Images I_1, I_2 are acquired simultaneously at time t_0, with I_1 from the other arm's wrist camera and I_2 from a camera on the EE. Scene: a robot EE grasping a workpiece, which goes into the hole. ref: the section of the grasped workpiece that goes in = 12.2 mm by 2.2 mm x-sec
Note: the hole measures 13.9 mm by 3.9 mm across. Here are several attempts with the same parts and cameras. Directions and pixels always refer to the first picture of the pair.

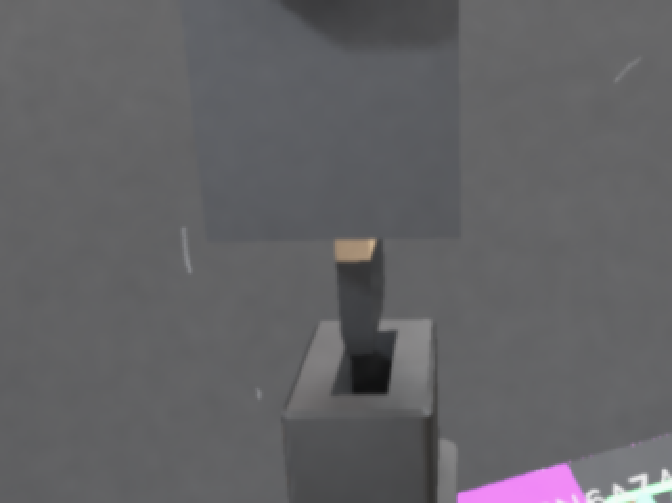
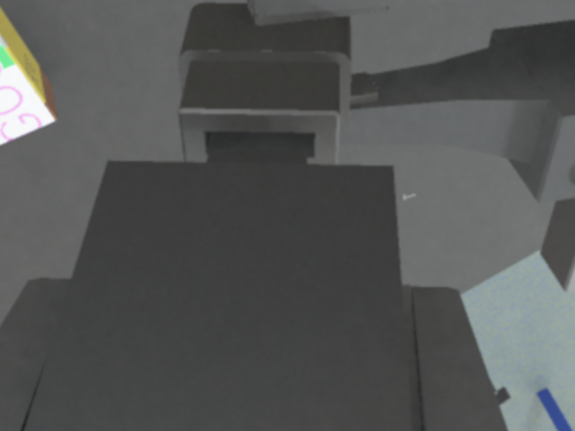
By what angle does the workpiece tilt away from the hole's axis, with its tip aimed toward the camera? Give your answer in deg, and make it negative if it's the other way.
0
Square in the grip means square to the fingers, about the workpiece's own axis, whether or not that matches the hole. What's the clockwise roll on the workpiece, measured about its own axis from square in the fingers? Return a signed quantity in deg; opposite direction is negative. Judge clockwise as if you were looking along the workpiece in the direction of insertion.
0
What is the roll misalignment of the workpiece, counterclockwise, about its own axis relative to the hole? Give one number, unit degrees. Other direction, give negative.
0
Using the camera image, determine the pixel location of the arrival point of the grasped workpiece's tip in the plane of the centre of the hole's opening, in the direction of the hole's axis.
x=366, y=360
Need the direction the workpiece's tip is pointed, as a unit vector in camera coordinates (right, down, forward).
[0.02, 0.91, 0.42]

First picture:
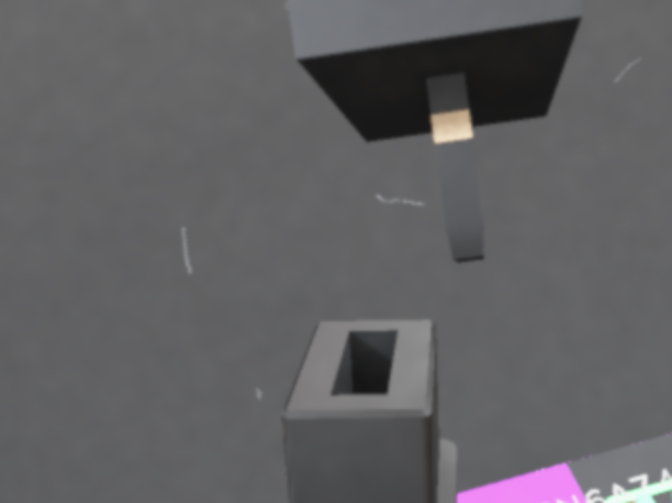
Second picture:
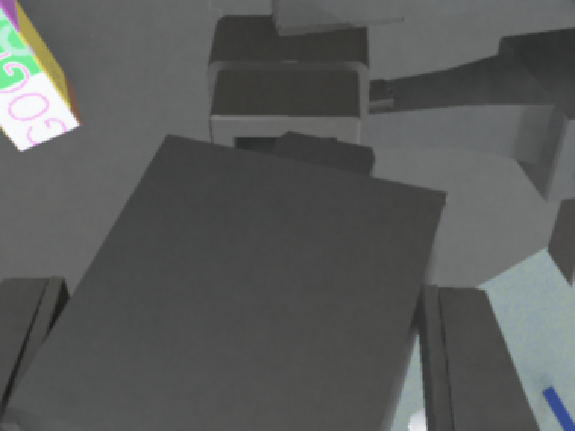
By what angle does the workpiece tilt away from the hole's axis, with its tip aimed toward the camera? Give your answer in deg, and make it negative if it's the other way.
+16
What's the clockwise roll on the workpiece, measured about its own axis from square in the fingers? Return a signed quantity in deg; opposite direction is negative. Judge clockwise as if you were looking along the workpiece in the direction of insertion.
-1
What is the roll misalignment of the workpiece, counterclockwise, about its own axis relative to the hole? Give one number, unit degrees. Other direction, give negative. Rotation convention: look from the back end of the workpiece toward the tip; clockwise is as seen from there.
0
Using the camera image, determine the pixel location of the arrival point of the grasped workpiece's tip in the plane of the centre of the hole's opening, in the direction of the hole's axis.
x=470, y=388
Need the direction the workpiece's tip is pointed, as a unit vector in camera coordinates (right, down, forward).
[0.13, 0.98, 0.15]

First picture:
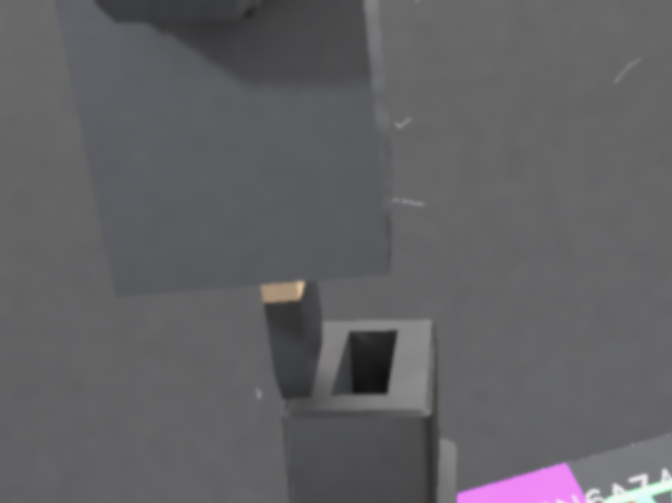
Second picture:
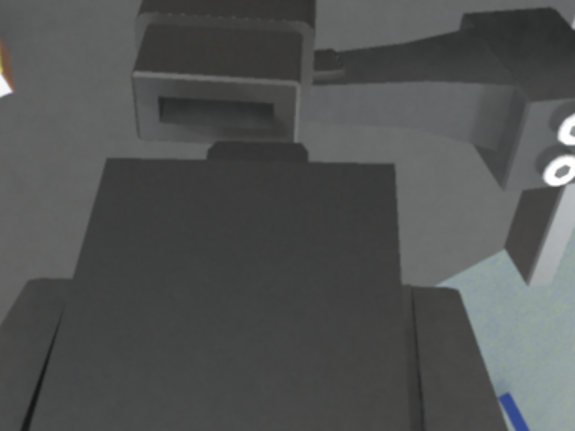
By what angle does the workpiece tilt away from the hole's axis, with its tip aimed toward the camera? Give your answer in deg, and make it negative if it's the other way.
0
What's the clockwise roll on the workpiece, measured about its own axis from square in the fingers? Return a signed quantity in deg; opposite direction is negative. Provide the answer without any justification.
0
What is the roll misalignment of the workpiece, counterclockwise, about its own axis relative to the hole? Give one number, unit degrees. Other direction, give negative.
+3
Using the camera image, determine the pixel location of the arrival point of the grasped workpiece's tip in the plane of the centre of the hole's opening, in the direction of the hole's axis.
x=305, y=387
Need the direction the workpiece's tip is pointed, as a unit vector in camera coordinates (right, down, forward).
[0.08, 0.90, 0.42]

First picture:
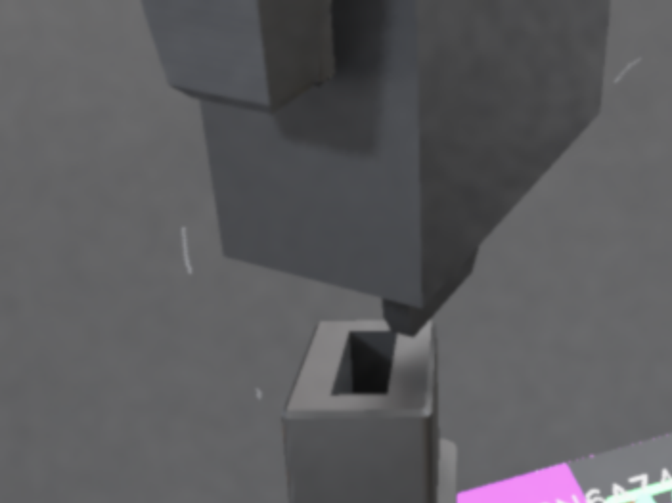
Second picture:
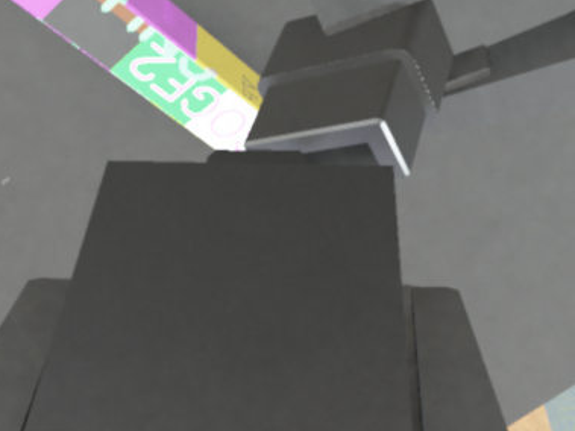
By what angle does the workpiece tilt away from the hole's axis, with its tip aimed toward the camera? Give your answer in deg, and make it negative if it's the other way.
-16
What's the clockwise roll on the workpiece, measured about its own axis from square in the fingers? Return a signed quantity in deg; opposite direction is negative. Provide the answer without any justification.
0
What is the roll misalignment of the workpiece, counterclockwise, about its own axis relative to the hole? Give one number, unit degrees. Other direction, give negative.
-25
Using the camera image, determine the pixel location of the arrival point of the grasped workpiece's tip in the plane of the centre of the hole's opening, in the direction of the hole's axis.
x=434, y=332
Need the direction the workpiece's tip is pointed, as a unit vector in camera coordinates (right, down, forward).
[0.00, 0.76, 0.65]
